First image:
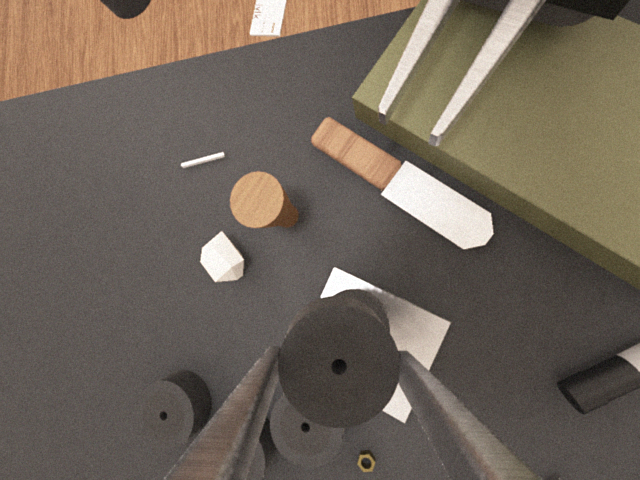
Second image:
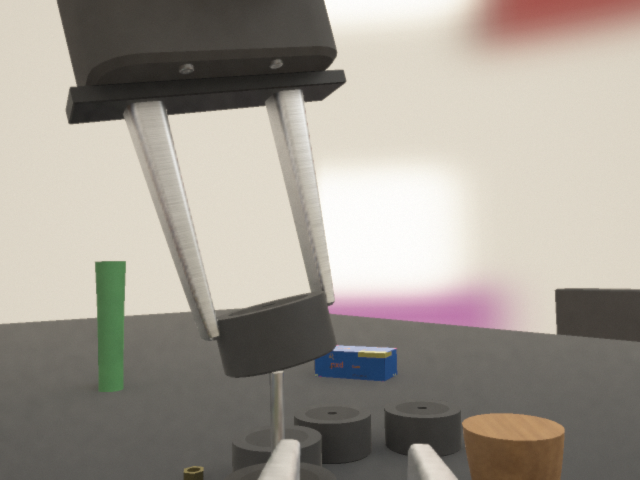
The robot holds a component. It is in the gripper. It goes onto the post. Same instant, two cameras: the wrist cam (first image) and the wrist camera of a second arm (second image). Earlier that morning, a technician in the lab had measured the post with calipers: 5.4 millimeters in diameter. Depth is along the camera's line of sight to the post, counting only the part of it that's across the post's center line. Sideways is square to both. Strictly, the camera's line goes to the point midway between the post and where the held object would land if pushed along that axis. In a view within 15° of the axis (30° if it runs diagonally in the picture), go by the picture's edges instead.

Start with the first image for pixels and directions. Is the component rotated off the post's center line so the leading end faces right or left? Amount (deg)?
left, 12°
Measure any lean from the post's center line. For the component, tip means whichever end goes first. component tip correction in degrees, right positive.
12
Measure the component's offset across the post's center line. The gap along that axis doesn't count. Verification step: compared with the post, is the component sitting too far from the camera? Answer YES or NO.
NO
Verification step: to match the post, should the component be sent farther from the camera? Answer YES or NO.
YES
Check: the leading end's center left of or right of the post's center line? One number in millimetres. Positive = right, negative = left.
-2.1
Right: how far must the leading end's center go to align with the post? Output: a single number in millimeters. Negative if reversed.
2.1
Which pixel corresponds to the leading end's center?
x=336, y=346
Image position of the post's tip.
x=340, y=347
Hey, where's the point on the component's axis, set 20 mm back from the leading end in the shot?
x=338, y=365
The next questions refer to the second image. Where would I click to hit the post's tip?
x=276, y=372
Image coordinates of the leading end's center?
x=281, y=359
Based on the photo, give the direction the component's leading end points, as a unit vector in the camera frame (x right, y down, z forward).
[0.24, 0.97, -0.02]
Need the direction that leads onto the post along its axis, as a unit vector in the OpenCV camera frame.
[0.02, 1.00, -0.05]
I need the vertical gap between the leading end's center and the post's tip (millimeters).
4.8 mm
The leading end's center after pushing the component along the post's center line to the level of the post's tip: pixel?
x=282, y=372
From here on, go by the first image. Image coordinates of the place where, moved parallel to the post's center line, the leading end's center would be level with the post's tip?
x=337, y=343
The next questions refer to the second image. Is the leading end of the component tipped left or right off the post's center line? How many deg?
right, 13°
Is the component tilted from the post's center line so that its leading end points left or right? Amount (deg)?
right, 13°
